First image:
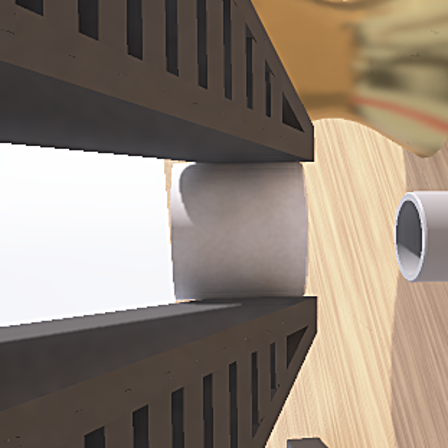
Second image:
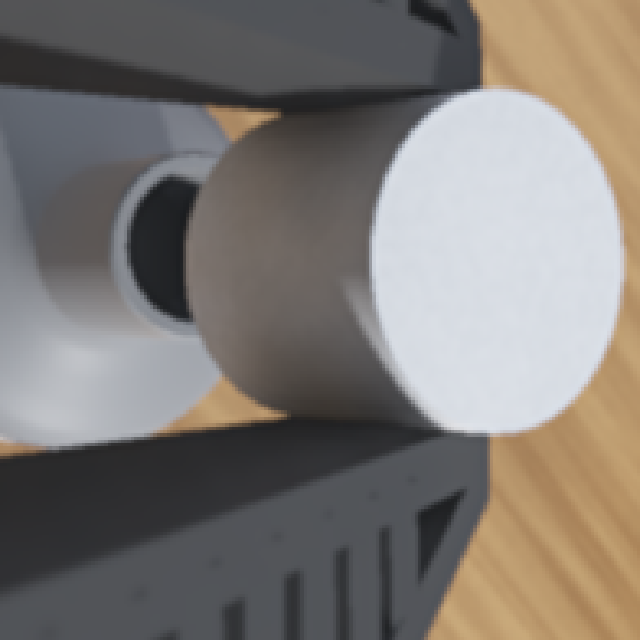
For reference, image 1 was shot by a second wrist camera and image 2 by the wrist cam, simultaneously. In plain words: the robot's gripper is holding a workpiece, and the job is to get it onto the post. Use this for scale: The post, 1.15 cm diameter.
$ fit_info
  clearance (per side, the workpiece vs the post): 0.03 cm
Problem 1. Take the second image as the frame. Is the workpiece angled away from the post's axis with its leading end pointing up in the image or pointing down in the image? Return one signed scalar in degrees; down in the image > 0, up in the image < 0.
0

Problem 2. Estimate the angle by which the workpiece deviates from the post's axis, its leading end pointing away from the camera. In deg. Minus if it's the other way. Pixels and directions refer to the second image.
-8

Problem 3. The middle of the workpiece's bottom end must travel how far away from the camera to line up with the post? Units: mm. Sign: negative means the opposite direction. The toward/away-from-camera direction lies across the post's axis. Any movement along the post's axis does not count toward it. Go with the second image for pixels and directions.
0.0
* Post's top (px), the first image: (408, 237)
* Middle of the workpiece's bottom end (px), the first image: (302, 229)
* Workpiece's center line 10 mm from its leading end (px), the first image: (221, 230)
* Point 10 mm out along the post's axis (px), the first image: (332, 238)
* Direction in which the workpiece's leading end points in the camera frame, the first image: [1.00, -0.02, 0.07]
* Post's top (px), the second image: (198, 245)
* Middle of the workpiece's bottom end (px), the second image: (309, 264)
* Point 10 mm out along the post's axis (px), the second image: (275, 243)
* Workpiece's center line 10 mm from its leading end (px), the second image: (428, 262)
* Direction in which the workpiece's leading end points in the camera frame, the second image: [-0.66, 0.02, 0.75]
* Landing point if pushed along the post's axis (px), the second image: (198, 266)
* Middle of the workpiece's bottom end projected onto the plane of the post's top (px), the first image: (408, 227)
